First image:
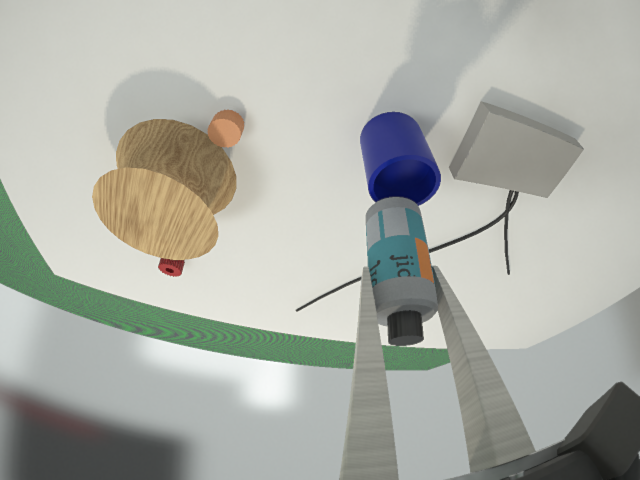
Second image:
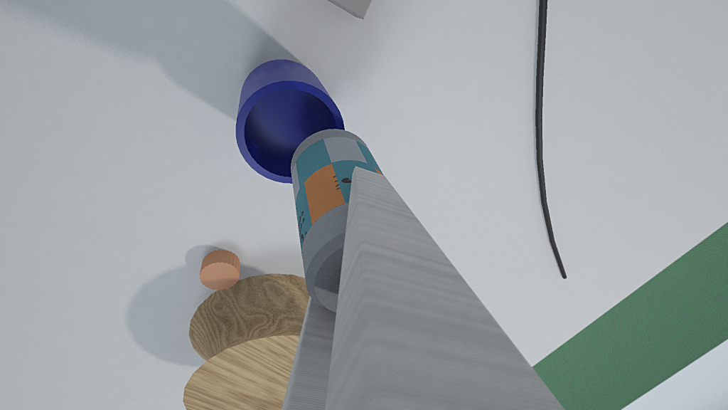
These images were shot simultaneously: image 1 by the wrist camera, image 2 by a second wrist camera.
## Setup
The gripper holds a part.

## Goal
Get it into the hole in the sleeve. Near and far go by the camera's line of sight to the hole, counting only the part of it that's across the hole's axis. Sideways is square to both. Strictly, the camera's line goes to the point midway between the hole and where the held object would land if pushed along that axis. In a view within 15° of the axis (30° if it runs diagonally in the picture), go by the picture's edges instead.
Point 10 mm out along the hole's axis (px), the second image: (294, 145)
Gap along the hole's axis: 7.6 mm

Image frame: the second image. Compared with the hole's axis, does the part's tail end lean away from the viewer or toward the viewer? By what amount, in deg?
Away, 2°

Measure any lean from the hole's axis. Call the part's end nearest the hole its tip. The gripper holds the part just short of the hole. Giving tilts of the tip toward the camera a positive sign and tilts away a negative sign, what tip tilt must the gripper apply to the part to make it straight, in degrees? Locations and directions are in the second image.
-2°
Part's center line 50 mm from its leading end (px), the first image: (402, 291)
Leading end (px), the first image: (392, 214)

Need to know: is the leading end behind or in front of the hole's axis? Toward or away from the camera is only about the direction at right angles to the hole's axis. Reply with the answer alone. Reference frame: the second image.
Behind
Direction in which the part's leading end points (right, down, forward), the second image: [-0.24, -0.56, 0.79]
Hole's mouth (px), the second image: (292, 136)
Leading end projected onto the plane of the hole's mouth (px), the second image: (328, 157)

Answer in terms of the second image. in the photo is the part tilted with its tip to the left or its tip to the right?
right

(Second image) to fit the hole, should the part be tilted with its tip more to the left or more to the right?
left
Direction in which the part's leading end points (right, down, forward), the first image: [0.05, -0.80, 0.59]
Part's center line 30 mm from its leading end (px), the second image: (345, 206)
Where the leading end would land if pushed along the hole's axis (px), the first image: (390, 205)
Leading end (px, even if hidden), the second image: (331, 165)
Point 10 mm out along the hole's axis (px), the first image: (408, 197)
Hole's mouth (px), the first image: (405, 184)
